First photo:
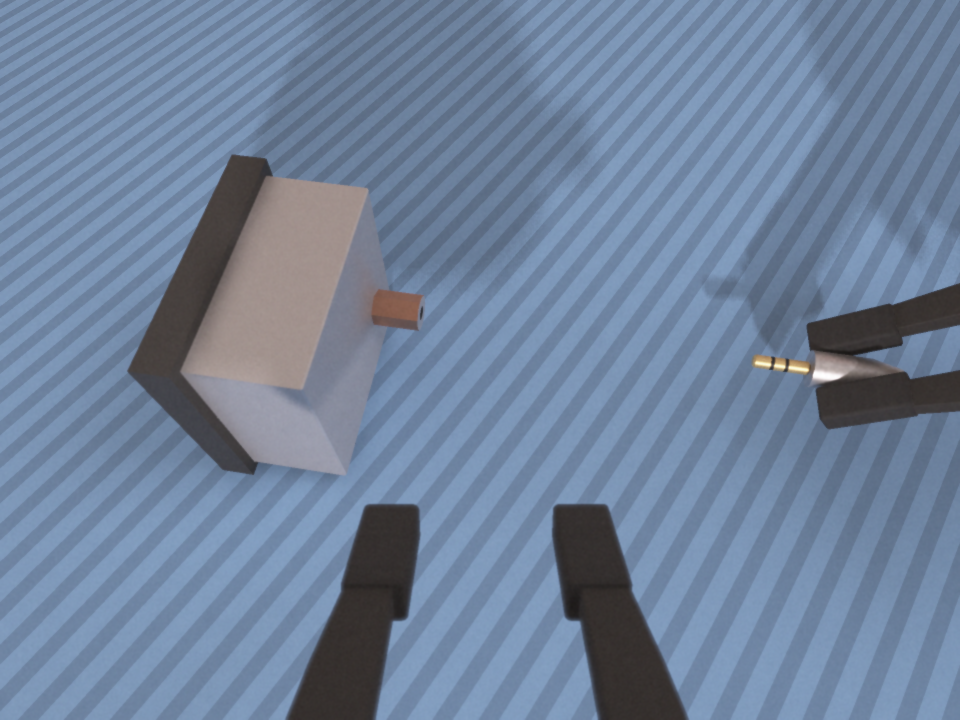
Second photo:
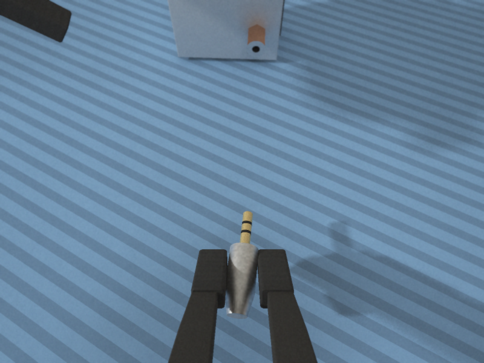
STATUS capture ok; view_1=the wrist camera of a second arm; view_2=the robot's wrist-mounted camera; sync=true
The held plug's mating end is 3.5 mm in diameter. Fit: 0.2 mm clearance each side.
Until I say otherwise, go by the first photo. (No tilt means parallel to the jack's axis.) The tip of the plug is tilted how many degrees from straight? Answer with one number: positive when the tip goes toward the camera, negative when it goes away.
-6°
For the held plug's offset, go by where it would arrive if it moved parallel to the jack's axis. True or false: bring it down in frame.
False
